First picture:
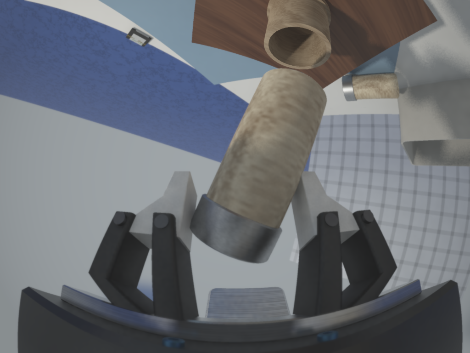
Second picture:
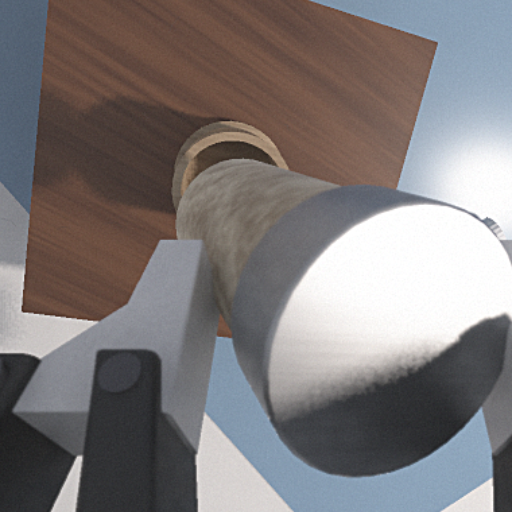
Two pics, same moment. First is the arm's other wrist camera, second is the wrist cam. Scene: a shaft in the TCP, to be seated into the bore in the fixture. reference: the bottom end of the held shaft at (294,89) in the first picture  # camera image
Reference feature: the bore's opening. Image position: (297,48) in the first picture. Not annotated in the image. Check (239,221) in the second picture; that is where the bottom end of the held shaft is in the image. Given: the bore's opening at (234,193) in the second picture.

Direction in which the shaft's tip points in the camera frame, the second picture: [-0.41, -0.27, 0.87]
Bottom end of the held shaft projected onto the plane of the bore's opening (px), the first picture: (298,46)
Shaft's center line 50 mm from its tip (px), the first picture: (250,194)
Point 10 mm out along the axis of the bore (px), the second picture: (235,199)
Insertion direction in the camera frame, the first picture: [0.20, -0.98, 0.07]

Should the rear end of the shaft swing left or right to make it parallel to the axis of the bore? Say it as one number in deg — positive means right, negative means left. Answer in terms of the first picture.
+12
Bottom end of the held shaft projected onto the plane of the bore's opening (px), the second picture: (235,200)

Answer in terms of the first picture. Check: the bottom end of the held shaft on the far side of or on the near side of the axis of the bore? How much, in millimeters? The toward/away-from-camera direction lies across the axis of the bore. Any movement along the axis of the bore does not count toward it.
Near side, 1.9 mm

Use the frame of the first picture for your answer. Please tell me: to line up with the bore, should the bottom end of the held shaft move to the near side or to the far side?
Far side
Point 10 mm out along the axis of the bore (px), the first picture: (296,61)
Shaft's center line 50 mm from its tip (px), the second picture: (329,290)

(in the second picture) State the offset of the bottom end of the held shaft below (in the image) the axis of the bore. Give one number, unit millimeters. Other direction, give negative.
+1.9

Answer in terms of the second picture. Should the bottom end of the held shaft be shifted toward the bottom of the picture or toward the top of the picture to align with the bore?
Up

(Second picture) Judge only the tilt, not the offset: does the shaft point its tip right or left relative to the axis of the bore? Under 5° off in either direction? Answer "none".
Left

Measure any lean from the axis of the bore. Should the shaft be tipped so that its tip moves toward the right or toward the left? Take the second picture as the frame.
Its tip should move toward the right.
